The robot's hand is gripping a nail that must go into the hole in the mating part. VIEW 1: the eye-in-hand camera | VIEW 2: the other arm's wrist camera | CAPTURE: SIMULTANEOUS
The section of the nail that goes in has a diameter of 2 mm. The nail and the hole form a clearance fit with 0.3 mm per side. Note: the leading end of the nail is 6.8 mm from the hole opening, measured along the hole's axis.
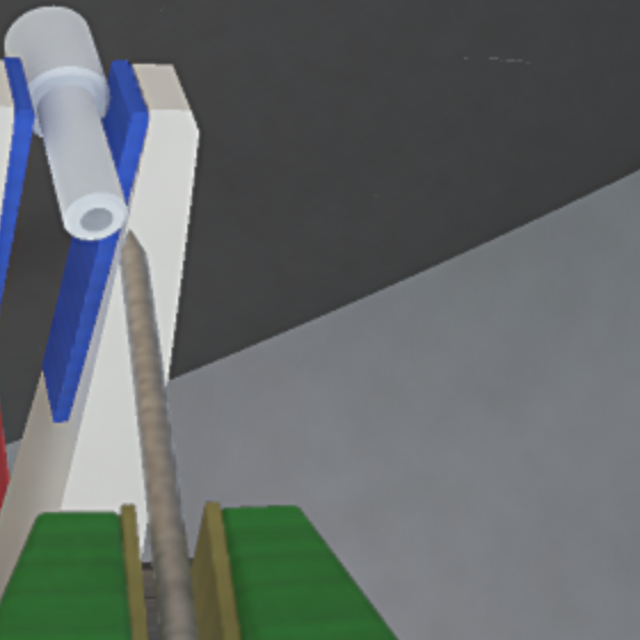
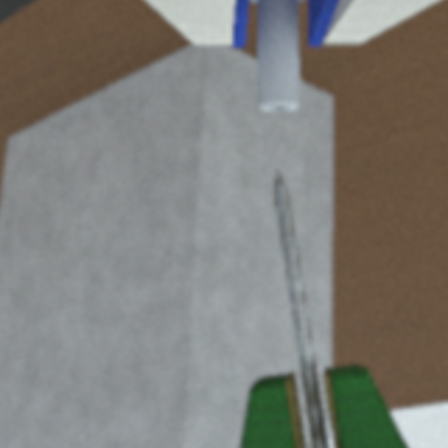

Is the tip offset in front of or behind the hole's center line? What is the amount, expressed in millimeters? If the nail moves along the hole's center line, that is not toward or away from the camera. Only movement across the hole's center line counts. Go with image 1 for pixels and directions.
5.1 mm in front
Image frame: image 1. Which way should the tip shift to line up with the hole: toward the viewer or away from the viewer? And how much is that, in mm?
5.1 mm away
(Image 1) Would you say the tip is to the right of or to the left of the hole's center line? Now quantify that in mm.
2.1 mm right
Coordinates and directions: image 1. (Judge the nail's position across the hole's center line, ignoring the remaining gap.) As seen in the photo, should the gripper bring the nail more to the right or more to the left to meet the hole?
It should bring it more to the left.
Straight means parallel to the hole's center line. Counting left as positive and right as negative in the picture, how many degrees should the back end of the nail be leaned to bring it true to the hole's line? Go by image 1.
-5.8°
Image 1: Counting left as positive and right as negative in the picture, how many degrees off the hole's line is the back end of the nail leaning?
5.8°
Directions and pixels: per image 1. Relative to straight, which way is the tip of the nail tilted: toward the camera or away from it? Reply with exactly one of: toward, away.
away
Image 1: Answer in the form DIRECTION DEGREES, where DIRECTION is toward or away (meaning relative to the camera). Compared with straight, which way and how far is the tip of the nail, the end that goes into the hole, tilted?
away 7.5
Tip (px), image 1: (129, 230)
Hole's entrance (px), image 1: (96, 220)
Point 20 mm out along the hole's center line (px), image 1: (152, 428)
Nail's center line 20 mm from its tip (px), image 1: (157, 448)
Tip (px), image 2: (277, 169)
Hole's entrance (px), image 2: (279, 108)
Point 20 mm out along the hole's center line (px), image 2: (281, 273)
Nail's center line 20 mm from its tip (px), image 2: (302, 327)
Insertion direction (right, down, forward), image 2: [-0.01, -0.99, 0.15]
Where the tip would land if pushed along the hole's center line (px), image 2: (276, 116)
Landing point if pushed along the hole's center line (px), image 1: (110, 166)
